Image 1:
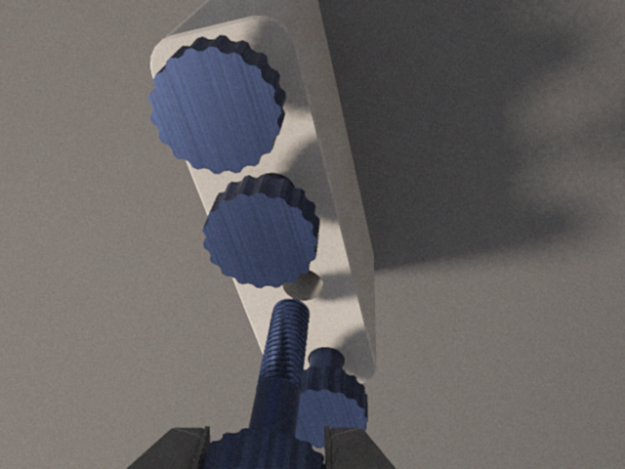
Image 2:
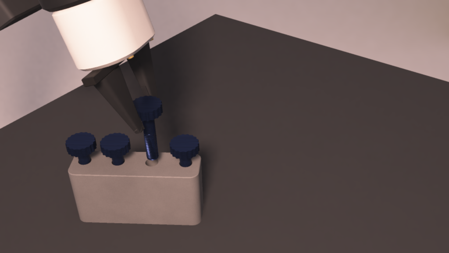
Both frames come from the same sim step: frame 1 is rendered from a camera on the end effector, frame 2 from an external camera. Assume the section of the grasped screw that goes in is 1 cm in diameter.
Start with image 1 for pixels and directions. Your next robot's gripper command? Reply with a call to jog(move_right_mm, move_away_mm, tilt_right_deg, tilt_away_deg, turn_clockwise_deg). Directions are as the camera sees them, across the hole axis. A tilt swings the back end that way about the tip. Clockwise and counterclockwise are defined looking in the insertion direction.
jog(1.8, -2.8, 0, 0, 0)

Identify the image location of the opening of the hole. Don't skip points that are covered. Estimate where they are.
(302, 285)

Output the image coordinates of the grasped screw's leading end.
(291, 311)

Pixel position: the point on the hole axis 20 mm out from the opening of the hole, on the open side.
(294, 339)

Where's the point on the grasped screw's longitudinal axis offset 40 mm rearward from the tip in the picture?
(269, 449)

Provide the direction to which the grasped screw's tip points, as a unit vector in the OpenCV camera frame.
[0.08, -0.56, 0.83]

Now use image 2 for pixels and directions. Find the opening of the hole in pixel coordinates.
(151, 162)

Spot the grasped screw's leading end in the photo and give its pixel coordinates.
(152, 156)

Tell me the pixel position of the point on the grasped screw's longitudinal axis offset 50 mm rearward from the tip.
(146, 105)

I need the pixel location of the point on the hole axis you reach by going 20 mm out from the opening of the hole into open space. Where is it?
(149, 143)

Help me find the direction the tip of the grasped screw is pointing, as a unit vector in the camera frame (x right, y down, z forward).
[0.01, 0.81, 0.58]

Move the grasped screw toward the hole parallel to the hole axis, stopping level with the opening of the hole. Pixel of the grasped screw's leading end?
(153, 164)

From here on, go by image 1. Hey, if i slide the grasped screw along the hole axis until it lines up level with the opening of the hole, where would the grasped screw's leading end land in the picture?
(294, 292)
